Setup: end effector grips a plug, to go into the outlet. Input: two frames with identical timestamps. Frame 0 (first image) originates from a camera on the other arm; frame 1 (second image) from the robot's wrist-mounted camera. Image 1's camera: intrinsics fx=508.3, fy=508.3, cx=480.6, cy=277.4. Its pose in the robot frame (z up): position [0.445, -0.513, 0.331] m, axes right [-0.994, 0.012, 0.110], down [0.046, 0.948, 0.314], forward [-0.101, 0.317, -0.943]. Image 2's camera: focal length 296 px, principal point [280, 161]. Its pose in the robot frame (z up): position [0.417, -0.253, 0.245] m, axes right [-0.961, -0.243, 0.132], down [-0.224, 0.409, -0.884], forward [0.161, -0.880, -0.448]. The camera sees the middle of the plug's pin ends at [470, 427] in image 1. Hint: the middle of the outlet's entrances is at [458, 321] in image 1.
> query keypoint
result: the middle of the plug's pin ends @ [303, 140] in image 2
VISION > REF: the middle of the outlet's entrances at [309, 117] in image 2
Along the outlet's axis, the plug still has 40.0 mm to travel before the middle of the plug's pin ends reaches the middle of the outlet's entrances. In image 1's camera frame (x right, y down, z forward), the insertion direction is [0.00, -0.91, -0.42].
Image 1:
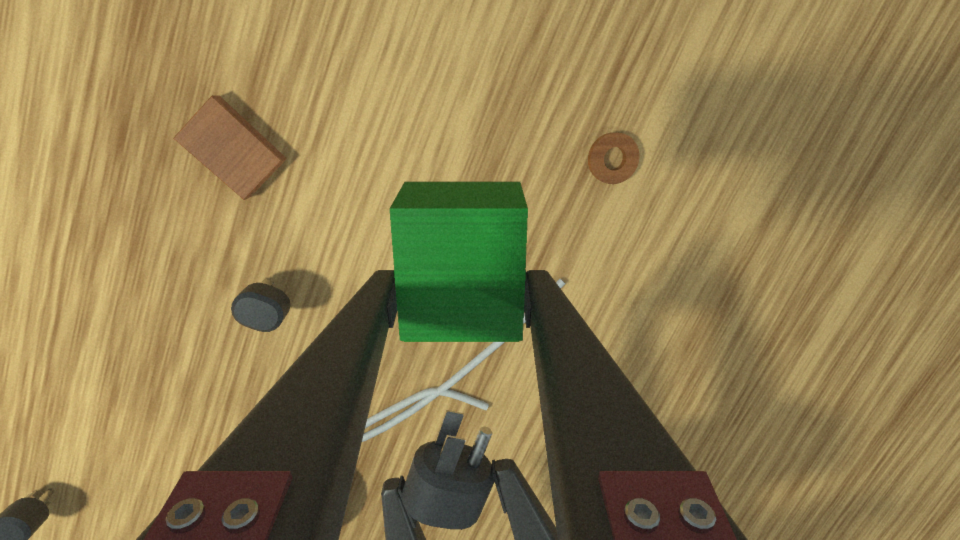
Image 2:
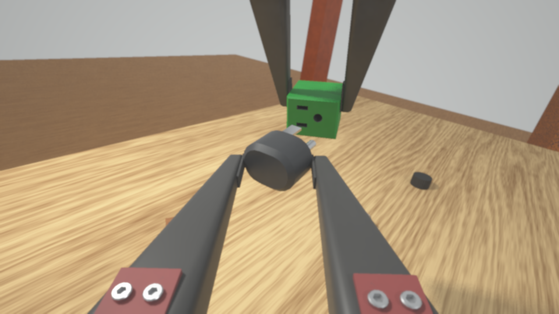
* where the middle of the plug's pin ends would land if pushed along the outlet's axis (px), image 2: [314, 114]
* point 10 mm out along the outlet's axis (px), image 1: [458, 348]
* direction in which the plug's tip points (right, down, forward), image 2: [0.53, -0.42, 0.73]

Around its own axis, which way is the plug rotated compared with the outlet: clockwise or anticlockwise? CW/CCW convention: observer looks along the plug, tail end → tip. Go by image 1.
clockwise
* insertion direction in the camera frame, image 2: [0.26, -0.50, 0.83]
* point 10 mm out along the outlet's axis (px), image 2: [306, 122]
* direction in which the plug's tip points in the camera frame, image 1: [0.30, -0.87, -0.38]

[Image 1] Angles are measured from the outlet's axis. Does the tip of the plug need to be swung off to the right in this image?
No.

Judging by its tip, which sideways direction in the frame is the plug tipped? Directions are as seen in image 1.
Right

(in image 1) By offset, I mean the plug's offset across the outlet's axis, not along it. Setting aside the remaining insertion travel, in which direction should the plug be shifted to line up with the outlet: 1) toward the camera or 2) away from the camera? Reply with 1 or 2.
2

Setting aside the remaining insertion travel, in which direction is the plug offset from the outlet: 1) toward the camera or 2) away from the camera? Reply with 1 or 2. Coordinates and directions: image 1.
1
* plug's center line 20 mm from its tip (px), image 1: [453, 469]

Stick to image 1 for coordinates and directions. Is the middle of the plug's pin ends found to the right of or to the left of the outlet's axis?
right

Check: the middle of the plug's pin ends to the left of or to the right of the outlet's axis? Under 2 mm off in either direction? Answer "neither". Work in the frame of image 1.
right
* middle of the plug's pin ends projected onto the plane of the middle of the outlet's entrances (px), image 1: [469, 325]

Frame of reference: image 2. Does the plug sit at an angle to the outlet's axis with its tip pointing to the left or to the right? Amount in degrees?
right, 17°
